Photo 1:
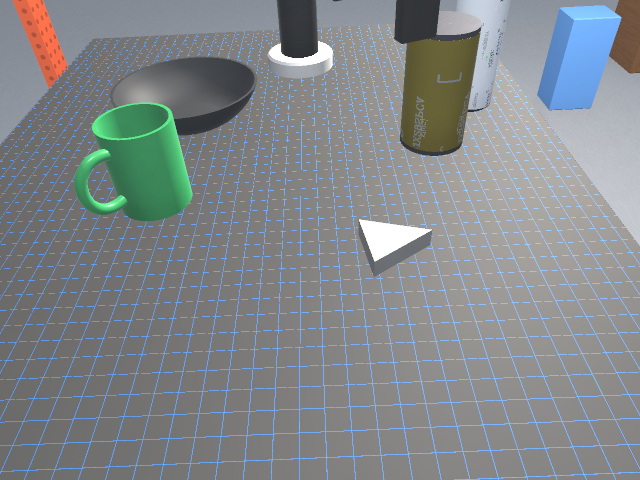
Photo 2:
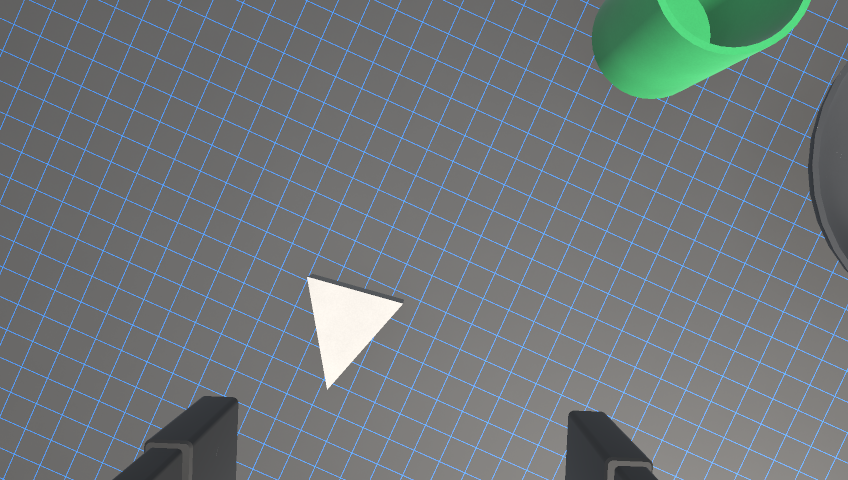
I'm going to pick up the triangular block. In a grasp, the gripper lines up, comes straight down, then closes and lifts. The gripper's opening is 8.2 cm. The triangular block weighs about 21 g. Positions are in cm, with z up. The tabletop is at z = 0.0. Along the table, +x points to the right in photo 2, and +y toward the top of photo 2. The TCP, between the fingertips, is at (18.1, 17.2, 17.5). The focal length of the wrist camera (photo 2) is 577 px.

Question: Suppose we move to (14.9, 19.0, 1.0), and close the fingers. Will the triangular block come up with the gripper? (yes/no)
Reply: yes

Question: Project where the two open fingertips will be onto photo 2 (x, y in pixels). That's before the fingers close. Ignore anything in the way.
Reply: (275, 292) and (428, 298)

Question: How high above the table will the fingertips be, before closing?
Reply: 1.0 cm

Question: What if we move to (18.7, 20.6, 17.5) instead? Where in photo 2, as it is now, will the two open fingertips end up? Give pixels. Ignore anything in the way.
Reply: (261, 306) and (591, 320)

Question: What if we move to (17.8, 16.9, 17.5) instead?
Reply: (226, 455) and (553, 468)

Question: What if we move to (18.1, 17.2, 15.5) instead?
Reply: (260, 416) and (548, 427)

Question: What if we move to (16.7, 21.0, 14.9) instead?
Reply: (216, 280) and (495, 291)

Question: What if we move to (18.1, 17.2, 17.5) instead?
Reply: (238, 443) and (566, 456)

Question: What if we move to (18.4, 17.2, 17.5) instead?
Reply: (249, 443) and (576, 456)
